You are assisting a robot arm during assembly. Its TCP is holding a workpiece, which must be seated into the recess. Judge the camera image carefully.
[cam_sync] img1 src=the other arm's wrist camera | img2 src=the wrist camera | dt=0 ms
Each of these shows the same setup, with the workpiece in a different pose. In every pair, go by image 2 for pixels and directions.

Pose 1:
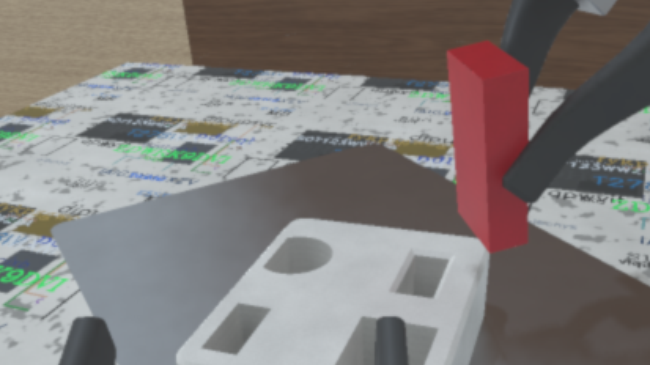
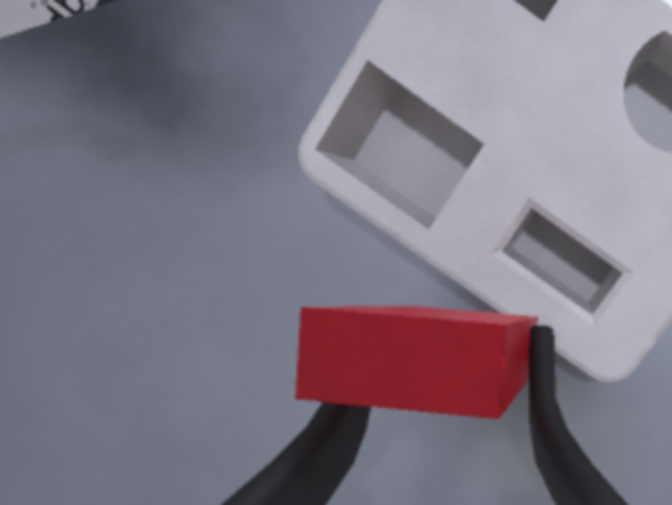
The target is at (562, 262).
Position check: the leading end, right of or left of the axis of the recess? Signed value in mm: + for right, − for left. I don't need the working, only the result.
-21.1

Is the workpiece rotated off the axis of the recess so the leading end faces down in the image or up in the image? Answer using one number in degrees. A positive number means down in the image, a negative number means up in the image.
+8

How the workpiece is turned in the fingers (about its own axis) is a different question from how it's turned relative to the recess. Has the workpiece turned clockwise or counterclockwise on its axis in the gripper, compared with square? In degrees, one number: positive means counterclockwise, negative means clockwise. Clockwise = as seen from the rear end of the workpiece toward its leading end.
-5

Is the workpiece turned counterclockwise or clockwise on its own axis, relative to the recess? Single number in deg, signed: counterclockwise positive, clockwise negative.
+31
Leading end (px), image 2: (474, 339)
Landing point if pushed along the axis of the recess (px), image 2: (488, 320)

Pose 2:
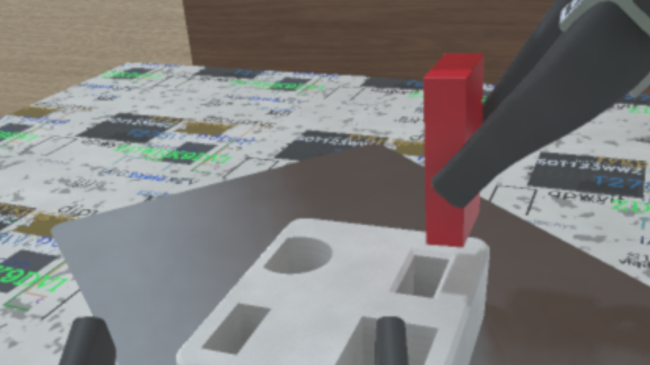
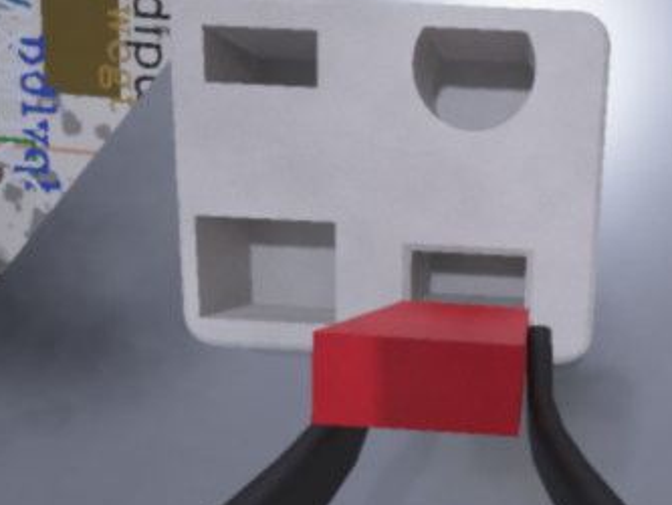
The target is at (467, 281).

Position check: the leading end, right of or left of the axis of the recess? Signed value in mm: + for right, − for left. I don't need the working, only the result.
+1.7

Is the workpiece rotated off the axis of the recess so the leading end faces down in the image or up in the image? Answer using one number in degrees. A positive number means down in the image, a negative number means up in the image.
+3

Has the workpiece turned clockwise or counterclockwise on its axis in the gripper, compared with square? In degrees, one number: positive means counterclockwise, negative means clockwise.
-4

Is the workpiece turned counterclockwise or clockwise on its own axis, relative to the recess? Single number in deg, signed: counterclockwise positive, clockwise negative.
-1
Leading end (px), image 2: (465, 332)
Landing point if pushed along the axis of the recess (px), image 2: (474, 319)

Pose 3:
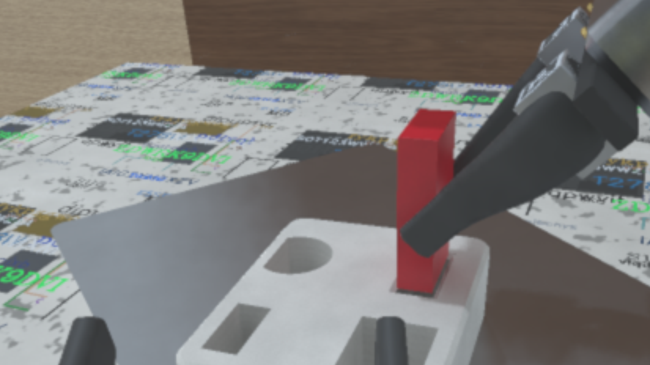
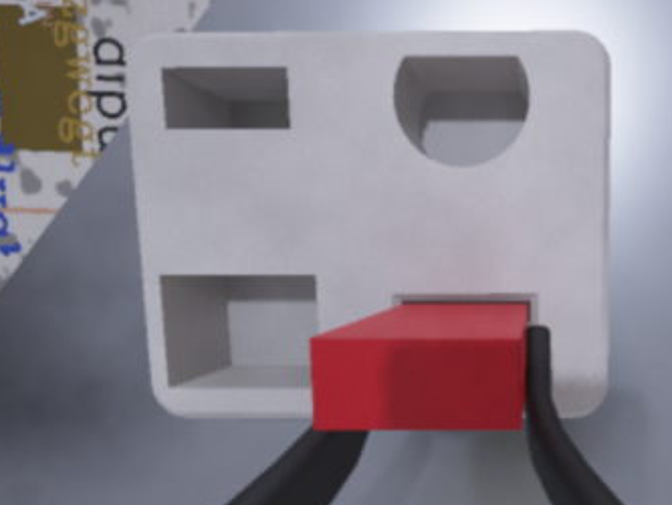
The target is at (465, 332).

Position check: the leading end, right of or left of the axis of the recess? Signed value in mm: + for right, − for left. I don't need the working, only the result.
0.0

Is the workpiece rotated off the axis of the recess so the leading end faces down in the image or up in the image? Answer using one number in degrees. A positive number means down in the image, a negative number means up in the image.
0

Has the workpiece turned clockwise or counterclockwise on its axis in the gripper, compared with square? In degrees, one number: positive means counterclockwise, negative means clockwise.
0

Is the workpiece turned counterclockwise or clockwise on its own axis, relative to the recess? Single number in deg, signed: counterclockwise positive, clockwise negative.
0
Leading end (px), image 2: (465, 332)
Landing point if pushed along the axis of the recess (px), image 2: (465, 332)

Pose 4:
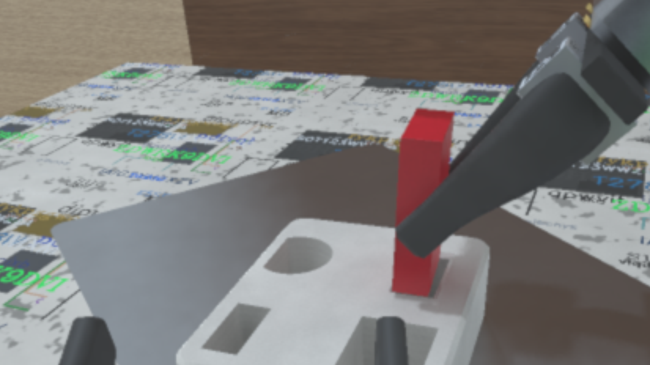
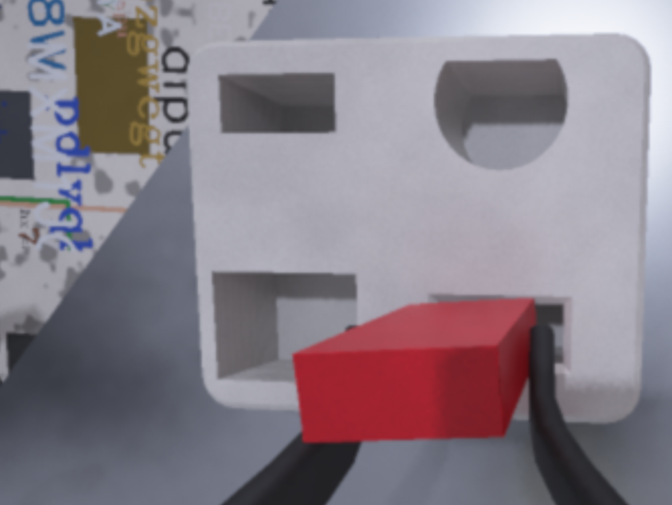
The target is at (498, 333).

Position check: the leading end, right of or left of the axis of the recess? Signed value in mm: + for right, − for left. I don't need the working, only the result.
-5.8

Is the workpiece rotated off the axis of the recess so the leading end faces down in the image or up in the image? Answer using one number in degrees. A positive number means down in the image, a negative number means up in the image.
-3

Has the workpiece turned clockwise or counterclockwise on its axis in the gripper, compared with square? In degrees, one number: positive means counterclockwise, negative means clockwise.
+3

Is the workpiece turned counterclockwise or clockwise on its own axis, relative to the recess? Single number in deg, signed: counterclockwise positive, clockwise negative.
+4
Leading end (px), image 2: (473, 328)
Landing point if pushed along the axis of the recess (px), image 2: (475, 327)

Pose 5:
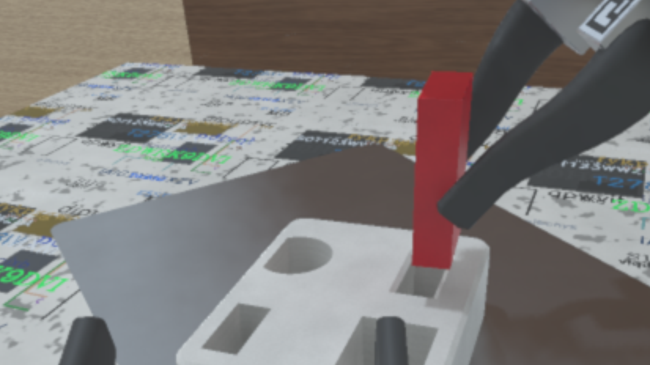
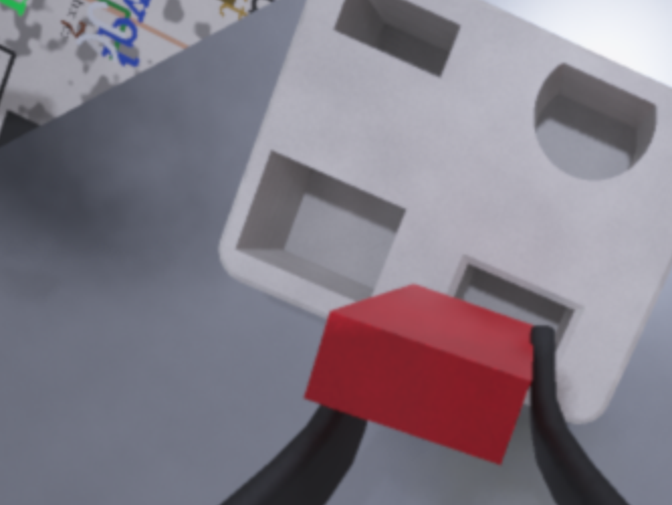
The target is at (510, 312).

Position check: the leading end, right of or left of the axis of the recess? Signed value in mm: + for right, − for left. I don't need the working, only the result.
-10.4

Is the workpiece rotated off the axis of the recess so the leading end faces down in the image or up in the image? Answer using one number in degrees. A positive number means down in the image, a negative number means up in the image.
-1

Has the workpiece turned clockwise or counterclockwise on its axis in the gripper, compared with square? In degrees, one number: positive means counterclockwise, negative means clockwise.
-20

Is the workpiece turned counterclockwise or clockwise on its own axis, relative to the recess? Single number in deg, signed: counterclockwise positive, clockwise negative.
+4
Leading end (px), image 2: (465, 330)
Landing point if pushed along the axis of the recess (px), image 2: (472, 322)
